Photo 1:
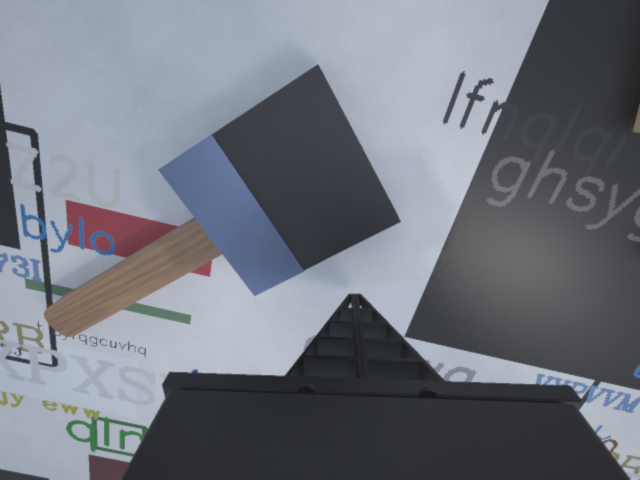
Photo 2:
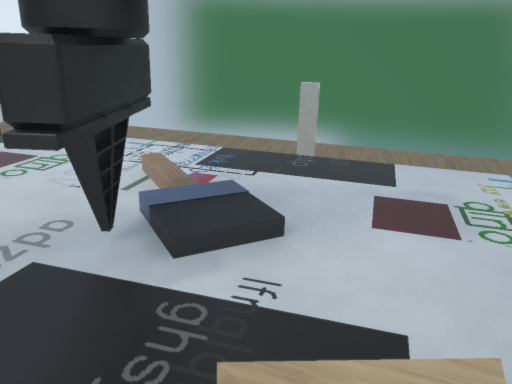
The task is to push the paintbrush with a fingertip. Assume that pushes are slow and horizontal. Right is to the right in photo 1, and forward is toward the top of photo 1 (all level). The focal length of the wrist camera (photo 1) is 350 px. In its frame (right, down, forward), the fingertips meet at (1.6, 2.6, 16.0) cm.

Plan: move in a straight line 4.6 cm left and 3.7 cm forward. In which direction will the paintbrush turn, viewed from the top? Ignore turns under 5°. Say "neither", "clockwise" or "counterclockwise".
counterclockwise

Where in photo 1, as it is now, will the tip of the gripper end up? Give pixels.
(248, 219)

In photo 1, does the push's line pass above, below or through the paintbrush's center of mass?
Above it
